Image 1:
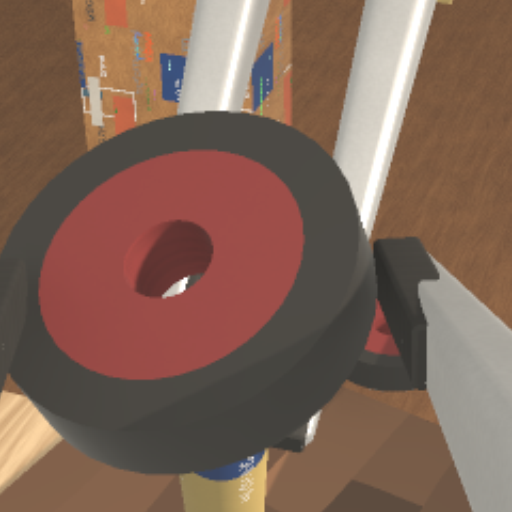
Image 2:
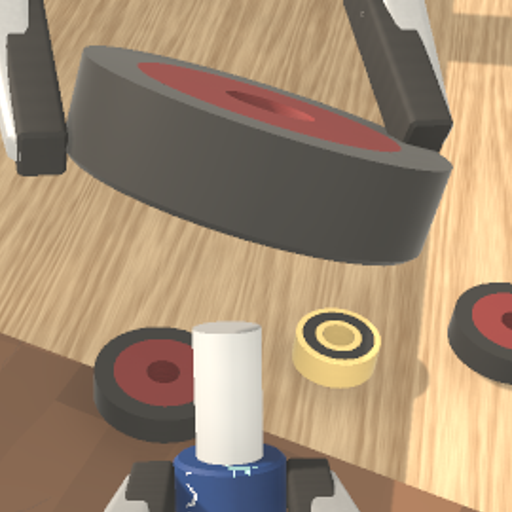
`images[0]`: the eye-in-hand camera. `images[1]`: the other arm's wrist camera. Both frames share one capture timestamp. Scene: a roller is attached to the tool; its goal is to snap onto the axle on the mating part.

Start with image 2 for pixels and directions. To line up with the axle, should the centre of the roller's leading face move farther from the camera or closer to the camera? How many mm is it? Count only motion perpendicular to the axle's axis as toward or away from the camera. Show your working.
Image 2: leading end at (243, 197), axle at (226, 327)
Image 1: leading end at (197, 310), axle at (217, 364)
Let g be the gap along the axis, d the offset away from image 2's camera, and s the offset to the right in image 2
s ≈ 2.5 mm
In image 2 it looks 16.6 mm out along the axis: 0.98 g + 0.18 d = 16.6
In image 1 it looks 7.2 mm out along the axis: 0.36 g - 0.9 d + 0.24 s = 7.2
Solving: g = 17.0 mm, d = -0.5 mm
Final answer: Farther, 0.5 mm
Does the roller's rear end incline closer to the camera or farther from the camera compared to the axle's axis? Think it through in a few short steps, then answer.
If it were straight, the roller would be seen about 86° from end-on
It's seen about 79° from end-on
Its rear end leans 86 - 79 = 7° closer to the camera, so its leading end points farther from the camera
Final answer: Closer
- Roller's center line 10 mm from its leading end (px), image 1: (172, 266)
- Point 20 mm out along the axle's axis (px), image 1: (214, 308)
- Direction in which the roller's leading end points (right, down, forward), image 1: [0.31, 0.57, 0.76]
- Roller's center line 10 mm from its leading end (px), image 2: (266, 120)
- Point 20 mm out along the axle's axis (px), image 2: (222, 174)
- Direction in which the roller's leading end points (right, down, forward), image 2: [-0.28, 0.87, 0.41]
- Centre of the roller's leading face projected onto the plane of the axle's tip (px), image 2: (245, 327)
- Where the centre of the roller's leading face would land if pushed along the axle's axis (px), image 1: (200, 357)
